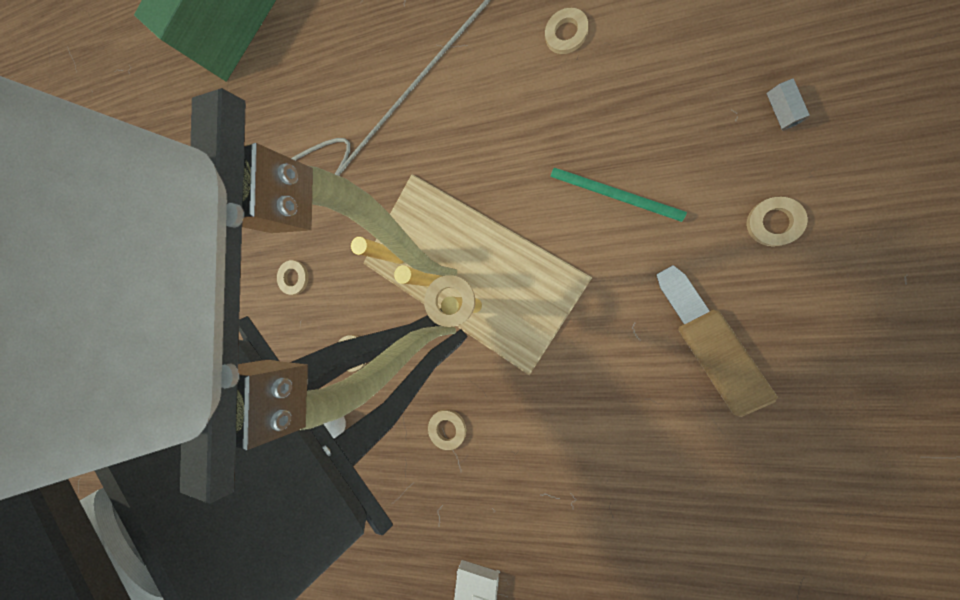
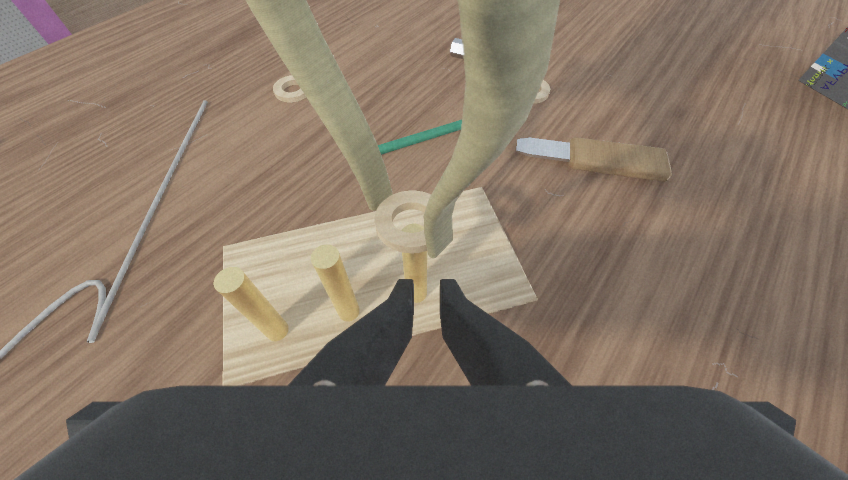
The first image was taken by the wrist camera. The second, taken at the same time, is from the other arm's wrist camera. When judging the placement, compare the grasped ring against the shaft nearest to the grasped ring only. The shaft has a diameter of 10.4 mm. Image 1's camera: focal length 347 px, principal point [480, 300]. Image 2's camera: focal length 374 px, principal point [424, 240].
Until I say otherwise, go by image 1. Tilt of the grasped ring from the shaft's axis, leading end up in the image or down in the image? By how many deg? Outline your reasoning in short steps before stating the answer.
Leading end at [450, 301]
10 mm back along its center line: [445, 300]
If it were straight, that would be at [444, 301]
The difference has a component of 0.8 px up in the image
At about 1.94 px/mm, that's 0.8 / 1.94 = 0.4 mm
Its back end leans asin(0.4 / 10) = 2° that way, so its leading end points down in the image
Final answer: Down, 2°
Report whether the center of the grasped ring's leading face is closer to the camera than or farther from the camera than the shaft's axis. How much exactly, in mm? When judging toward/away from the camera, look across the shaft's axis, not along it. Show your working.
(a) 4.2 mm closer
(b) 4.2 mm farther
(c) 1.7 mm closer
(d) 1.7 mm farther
Image 1: leading end at [450, 301], shaft at [449, 305]
Image 2: leading end at [412, 224], shaft at [413, 234]
Let g be the gap along the axis, d the offset away from image 1's camera, and s the offset downward in image 1
s ≈ -2.5 mm
In image 1 it looks -0.7 mm out along the axis: 0.34 g + 0.94 d + 0.02 s = -0.7
In image 2 it looks 4.0 mm out along the axis: 0.56 g - 0.59 d - 0.58 s = 4.0
Solving: g = 2.8 mm, d = -1.7 mm
Final answer: c
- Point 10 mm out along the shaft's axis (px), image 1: [443, 305]
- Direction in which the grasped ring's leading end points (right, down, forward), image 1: [0.19, 0.05, 0.98]
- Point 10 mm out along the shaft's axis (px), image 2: [413, 218]
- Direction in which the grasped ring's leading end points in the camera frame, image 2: [-0.01, 0.61, 0.79]
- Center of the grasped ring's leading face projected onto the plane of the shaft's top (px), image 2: [412, 228]
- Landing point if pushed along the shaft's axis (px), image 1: [452, 301]
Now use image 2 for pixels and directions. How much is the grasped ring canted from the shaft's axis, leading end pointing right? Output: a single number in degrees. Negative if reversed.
-1
